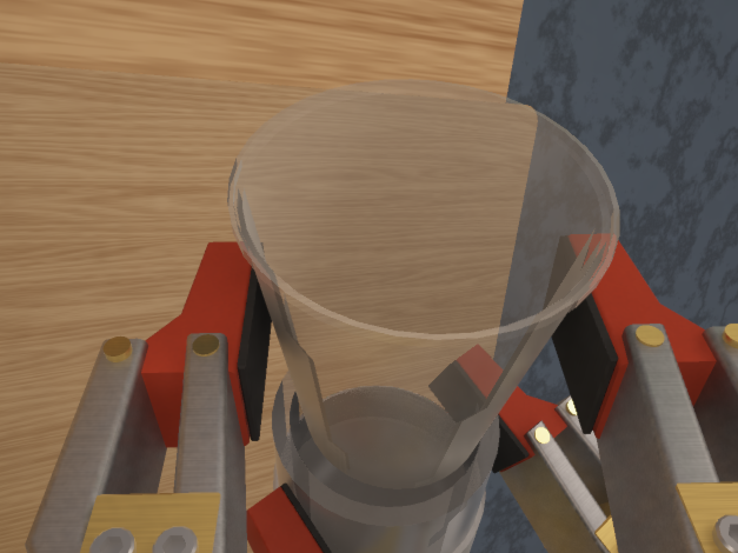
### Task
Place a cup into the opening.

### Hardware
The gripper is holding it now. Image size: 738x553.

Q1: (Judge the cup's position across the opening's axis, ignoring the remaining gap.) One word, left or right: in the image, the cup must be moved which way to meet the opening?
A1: left
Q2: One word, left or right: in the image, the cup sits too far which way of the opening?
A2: right
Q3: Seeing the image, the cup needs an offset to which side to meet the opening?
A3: The left
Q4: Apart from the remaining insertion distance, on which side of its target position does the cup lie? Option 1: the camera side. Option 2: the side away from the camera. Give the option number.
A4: 2
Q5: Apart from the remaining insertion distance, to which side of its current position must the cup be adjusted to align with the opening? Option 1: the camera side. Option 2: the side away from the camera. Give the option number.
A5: 1
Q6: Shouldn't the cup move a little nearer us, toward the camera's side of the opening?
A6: Yes
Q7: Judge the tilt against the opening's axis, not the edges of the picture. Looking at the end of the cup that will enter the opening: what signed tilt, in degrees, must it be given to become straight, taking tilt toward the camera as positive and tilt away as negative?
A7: 2°
